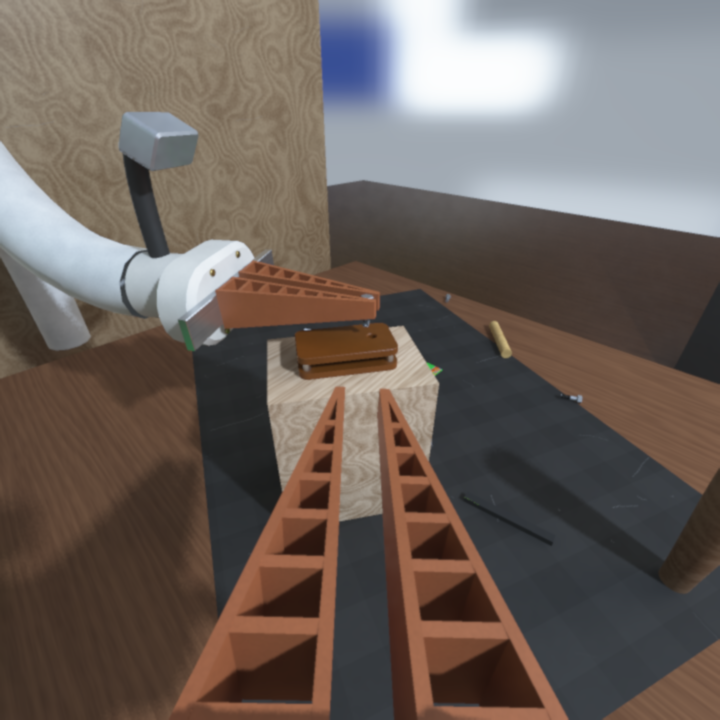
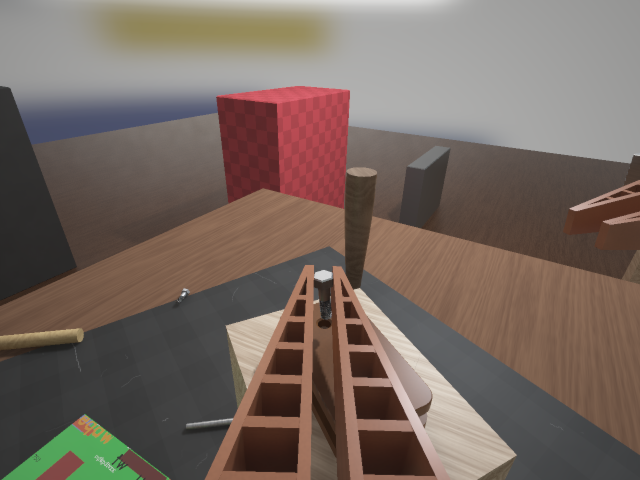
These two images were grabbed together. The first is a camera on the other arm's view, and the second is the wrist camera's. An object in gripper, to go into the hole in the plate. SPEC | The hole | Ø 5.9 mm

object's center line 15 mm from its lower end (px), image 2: (323, 287)
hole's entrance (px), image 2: (324, 323)
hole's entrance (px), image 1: (371, 335)
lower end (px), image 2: (326, 316)
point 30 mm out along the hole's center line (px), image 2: (326, 266)
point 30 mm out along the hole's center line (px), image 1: (372, 295)
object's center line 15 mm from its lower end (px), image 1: (366, 304)

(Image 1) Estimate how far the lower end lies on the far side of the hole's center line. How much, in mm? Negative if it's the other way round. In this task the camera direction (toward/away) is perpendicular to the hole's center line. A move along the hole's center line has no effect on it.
0

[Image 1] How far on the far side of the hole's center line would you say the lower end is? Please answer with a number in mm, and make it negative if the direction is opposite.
0
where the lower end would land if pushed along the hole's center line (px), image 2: (325, 329)

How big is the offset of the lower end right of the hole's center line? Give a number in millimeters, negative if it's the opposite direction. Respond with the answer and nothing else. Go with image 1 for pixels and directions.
-4

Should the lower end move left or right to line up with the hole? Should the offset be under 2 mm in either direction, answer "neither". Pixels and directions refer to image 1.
right
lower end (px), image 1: (365, 325)

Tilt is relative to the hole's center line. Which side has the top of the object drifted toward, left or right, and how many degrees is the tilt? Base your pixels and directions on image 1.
Right, 3°
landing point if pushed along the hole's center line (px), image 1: (365, 335)
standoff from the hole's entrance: 8 mm

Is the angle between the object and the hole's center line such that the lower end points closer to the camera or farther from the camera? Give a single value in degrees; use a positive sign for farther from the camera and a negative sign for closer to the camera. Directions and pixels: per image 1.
-5

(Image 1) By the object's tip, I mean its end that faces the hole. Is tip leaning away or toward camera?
toward
